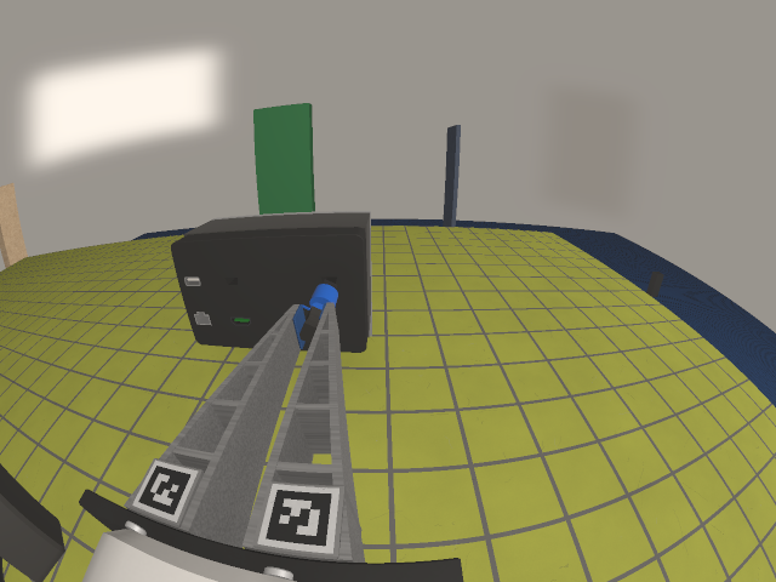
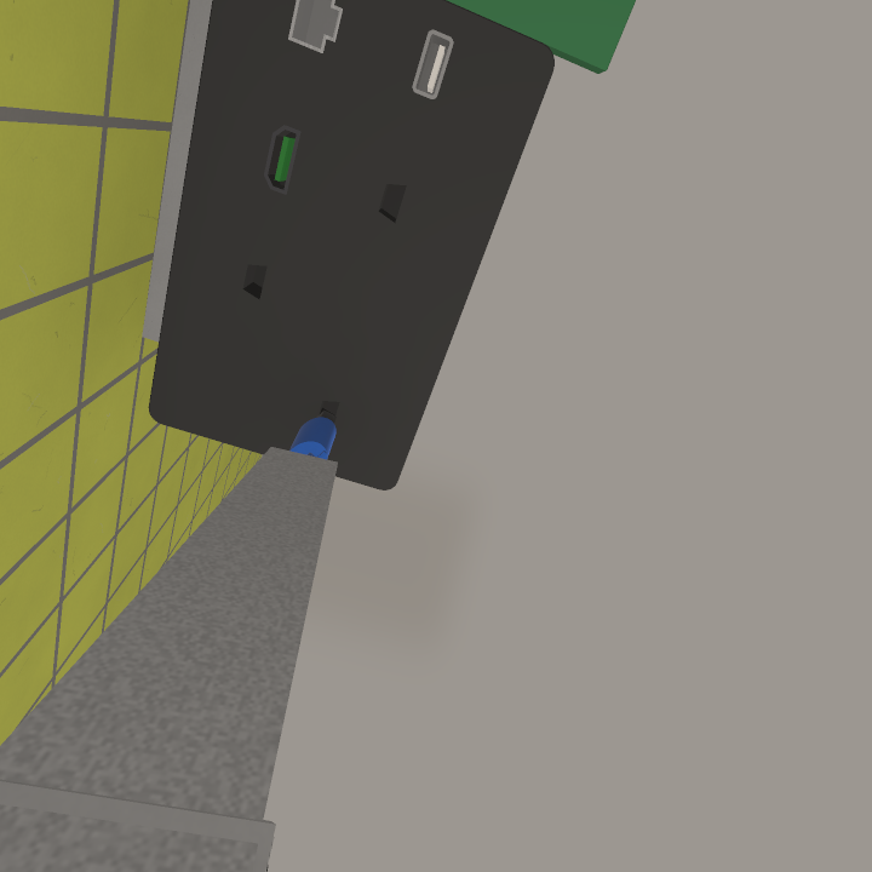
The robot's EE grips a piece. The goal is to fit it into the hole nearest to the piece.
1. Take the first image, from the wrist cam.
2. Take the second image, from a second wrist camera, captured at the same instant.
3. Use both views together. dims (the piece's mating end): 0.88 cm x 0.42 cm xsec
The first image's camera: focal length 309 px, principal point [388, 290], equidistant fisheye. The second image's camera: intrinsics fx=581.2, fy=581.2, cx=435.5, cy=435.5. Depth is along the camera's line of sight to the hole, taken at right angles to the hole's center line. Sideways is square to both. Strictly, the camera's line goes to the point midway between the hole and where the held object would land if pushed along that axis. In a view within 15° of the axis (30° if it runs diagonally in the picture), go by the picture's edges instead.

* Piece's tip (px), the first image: [330, 284]
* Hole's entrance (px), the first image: [329, 281]
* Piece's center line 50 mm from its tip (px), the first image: [313, 329]
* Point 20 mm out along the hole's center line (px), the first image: [323, 295]
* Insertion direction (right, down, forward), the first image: [-0.01, -0.43, 0.90]
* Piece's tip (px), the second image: [322, 420]
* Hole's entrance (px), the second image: [327, 413]
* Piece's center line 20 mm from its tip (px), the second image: [310, 449]
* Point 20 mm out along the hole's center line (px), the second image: [316, 440]
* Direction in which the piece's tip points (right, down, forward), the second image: [-0.01, -0.43, 0.90]
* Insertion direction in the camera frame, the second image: [-0.01, -0.43, 0.90]
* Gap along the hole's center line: 4 mm
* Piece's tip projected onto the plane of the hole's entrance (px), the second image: [324, 415]
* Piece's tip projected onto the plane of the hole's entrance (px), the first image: [331, 282]
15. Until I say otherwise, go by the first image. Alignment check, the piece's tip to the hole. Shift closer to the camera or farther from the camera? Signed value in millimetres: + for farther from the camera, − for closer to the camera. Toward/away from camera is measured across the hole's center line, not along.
0
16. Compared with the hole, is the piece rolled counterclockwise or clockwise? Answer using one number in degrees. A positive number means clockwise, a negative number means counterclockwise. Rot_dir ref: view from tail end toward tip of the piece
27
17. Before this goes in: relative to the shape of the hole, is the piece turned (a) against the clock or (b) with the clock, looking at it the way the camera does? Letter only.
b
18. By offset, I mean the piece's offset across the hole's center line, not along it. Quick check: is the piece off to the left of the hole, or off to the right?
It's off to the right.
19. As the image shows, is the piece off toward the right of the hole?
Yes
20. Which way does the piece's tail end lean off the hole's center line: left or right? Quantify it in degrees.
0°
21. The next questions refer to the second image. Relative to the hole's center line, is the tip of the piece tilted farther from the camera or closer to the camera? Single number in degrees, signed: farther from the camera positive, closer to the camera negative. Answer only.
0
